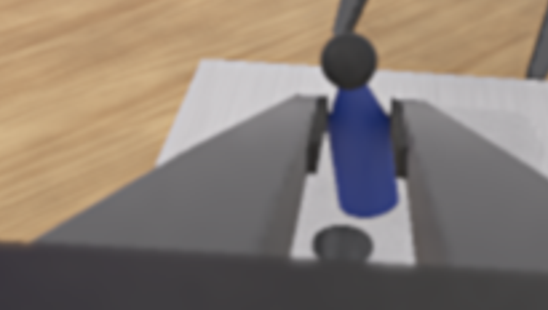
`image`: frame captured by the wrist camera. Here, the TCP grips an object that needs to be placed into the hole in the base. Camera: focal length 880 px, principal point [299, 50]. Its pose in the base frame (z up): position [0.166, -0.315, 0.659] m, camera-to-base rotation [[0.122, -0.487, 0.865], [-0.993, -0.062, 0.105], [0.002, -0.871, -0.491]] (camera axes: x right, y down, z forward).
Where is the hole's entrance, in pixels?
[342, 245]
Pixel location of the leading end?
[369, 203]
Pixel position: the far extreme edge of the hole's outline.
[343, 224]
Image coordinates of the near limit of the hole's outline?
[341, 267]
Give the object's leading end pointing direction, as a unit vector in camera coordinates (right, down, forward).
[0.15, 0.92, 0.35]
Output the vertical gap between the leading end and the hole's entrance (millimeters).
12
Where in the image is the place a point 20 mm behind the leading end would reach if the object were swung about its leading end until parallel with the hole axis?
[373, 119]
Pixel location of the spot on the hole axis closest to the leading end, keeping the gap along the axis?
[344, 200]
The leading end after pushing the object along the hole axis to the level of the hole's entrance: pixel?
[366, 248]
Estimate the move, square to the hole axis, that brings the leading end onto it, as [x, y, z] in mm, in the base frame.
[0.3, 5.0, 0.0]
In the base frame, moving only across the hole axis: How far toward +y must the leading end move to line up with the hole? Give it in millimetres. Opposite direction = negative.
5
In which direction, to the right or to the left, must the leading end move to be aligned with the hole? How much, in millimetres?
5 mm left
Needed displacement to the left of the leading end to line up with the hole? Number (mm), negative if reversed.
5
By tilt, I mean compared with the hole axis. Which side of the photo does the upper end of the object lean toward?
The left.
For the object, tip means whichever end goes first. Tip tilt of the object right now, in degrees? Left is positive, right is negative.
-9°
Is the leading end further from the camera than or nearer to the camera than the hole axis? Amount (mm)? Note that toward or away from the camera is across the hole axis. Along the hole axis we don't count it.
0 mm
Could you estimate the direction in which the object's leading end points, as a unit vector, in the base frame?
[-0.13, -0.17, -0.98]
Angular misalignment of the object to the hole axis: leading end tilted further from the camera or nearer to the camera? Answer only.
Nearer
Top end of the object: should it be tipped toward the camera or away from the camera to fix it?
toward
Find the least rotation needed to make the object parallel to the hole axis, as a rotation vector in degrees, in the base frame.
[10, -7, 0]
